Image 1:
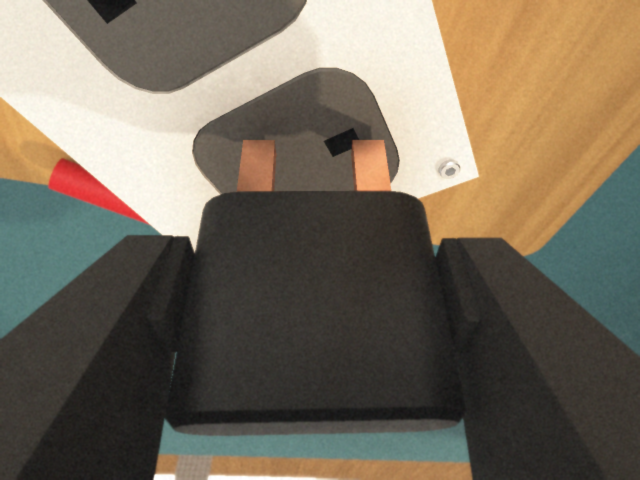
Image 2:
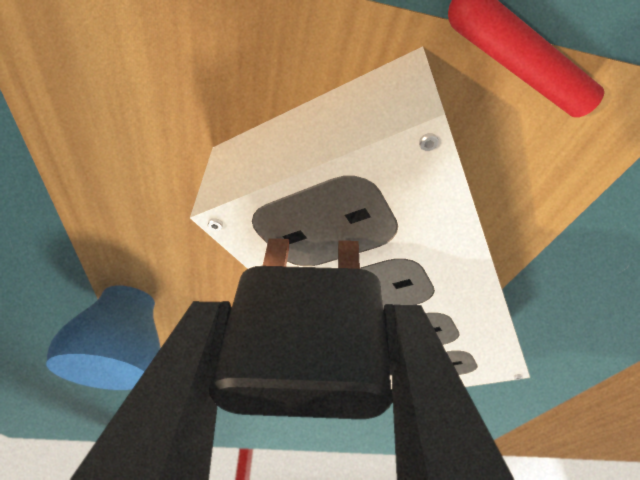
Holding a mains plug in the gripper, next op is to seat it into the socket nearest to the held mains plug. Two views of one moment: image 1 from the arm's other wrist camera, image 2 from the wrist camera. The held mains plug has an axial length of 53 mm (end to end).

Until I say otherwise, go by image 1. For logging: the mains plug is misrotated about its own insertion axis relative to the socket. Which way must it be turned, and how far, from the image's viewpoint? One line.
counterclockwise 28 degrees
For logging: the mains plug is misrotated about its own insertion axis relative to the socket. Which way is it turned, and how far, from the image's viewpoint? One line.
clockwise 28 degrees
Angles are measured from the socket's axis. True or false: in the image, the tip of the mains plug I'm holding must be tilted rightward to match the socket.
True
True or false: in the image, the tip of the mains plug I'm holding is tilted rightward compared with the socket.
False
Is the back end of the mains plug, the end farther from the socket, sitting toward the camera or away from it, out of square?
Away from it
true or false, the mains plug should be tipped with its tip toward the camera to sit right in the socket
false
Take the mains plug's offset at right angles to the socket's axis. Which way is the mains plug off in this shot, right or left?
It's off to the right.
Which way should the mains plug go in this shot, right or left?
It should go left.
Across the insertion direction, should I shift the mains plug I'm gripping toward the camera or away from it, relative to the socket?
I should shift it away from the camera.
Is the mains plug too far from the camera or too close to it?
Too close to the camera, by 5.9 mm.
